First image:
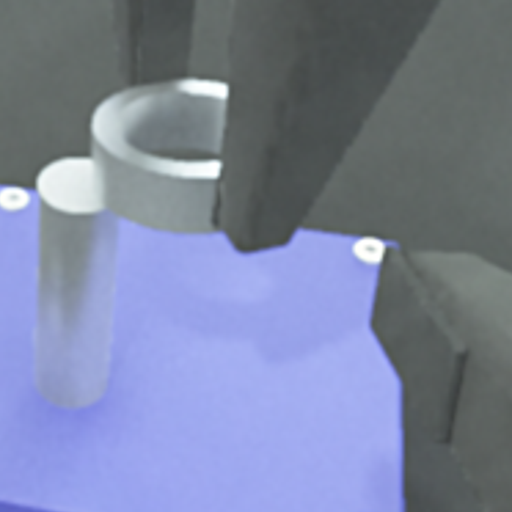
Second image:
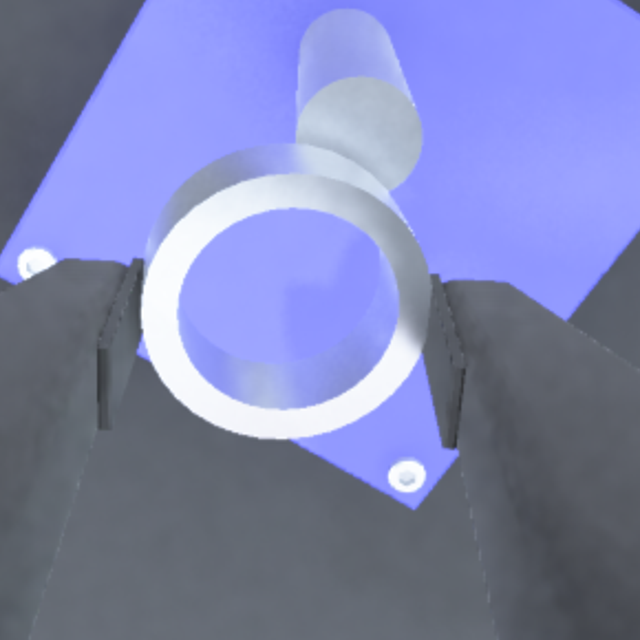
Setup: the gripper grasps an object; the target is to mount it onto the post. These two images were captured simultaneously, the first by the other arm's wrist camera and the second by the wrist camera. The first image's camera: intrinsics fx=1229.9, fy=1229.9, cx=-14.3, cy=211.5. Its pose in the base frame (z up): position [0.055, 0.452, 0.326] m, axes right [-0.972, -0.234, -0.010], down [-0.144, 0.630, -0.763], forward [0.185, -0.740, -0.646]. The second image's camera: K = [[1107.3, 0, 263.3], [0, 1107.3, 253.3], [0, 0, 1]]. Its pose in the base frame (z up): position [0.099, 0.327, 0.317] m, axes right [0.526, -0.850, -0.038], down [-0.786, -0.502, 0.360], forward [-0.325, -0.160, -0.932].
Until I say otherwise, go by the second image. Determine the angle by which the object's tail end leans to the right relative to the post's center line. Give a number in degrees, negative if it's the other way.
+7
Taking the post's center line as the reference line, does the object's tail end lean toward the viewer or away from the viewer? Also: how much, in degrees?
2 deg away
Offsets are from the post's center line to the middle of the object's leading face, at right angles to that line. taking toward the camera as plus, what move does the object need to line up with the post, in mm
+13 mm
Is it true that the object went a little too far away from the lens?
Yes
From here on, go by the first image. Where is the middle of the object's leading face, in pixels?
(185, 183)
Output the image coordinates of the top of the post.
(80, 185)
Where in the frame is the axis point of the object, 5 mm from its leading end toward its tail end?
(187, 154)
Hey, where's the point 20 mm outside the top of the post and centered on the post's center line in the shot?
(86, 75)
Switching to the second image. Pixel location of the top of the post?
(358, 139)
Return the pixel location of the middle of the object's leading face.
(278, 271)
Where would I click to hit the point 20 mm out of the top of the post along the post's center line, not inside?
(368, 201)
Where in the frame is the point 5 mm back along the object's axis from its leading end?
(283, 291)
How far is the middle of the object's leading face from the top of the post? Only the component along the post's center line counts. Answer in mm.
3 mm
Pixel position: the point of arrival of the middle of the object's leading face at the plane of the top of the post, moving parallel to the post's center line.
(279, 261)
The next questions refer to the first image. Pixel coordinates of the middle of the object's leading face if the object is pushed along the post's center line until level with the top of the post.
(184, 198)
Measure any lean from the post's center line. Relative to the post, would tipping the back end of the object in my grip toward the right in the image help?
Yes
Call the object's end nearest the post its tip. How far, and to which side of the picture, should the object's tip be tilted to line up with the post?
2° to the left
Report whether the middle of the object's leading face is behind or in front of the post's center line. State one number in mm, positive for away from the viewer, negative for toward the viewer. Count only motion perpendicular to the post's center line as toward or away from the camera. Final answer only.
-1
